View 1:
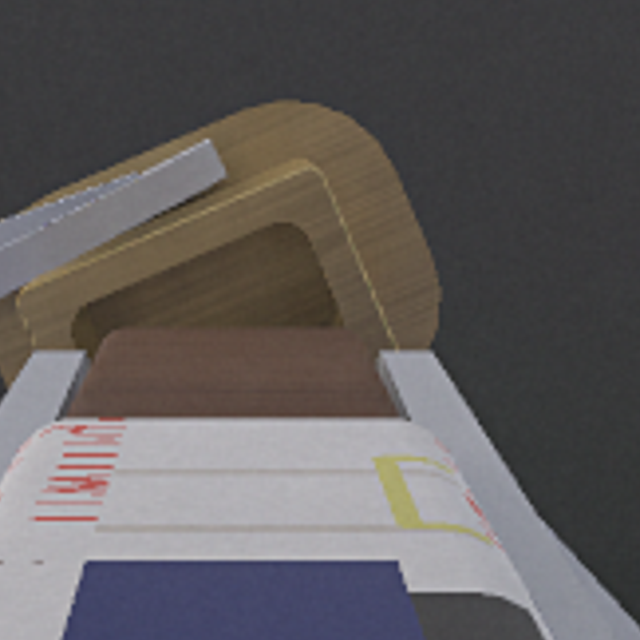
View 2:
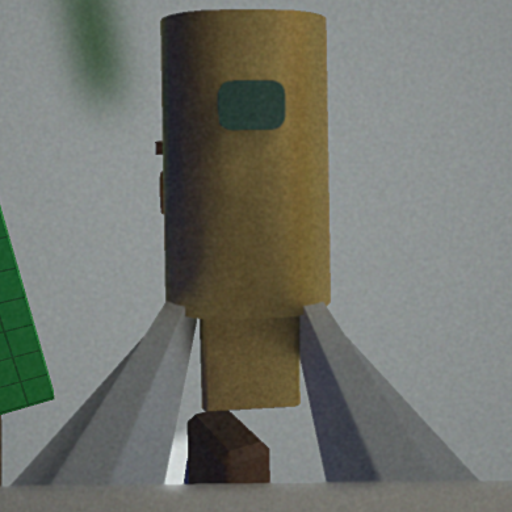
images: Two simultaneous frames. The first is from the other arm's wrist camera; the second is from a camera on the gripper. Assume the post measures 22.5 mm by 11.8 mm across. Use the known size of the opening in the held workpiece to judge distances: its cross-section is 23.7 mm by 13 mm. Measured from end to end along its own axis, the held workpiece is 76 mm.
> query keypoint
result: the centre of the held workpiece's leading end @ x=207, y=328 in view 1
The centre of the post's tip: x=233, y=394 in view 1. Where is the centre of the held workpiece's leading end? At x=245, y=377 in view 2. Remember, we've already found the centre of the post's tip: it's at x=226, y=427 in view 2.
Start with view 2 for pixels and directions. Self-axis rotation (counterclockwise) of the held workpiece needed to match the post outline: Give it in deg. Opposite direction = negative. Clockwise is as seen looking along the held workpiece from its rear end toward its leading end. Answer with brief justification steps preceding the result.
Across its leading end, its midline runs from x=201, y=379 to x=289, y=374
Matched to the post, that would run from x=205, y=387 to x=283, y=368
So it's rolled about 23° clockwise
Final answer: 23

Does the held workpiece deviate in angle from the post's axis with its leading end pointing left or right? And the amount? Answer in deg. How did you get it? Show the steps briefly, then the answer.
Leading end at x=245, y=377
50 mm back along its center line: x=242, y=155
If it were straight, that would be at x=243, y=155
The difference has a component of 1.7 px left
At about 4.63 px/mm, that's 1.7 / 4.63 = 0.4 mm
Its rear end leans asin(0.4 / 50) = 0° that way
Final answer: 0°

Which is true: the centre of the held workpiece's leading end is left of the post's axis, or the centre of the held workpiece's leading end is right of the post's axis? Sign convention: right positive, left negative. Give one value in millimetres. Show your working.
Leading end at x=245, y=377, post at x=226, y=427
Gap along the axis ≈ 12.0 mm
Pushed straight on, it lands at x=246, y=427
Its miss has a component of 19.7 px right
Scale that way ≈ 4.38 px/mm
Offset = 19.7 / 4.38 = 4.5 mm
Final answer: 4.5

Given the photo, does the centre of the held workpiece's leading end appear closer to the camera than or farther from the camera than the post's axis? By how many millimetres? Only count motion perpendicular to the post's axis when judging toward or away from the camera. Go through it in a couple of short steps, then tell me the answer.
Leading end at x=245, y=377, post at x=226, y=427
Gap along the axis ≈ 12.0 mm
Pushed straight on, it lands at x=246, y=427
Its miss has a component of 0.8 px closer to the camera
Scale that way ≈ 2.22 px/mm
Offset = 0.8 / 2.22 = 0.4 mm
Final answer: closer, 0.4 mm

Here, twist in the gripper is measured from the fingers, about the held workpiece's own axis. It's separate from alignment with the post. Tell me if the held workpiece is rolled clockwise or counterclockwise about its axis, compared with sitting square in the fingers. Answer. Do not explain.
counterclockwise

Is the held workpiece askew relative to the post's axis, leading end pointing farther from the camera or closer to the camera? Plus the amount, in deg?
0°

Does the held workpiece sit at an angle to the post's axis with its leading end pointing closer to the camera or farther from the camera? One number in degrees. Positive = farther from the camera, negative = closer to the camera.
0
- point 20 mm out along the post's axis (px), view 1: x=233, y=356
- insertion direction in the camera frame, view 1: [0.00, 0.04, -1.00]
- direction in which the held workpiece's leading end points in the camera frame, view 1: [0.00, 0.03, -1.00]
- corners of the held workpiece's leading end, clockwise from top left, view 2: x=200, y=353, x=280, y=349, x=301, y=407, x=201, y=412
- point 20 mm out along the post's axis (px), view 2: x=225, y=343
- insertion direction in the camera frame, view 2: [0.01, 0.99, 0.12]
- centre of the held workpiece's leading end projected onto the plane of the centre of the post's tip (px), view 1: x=205, y=348
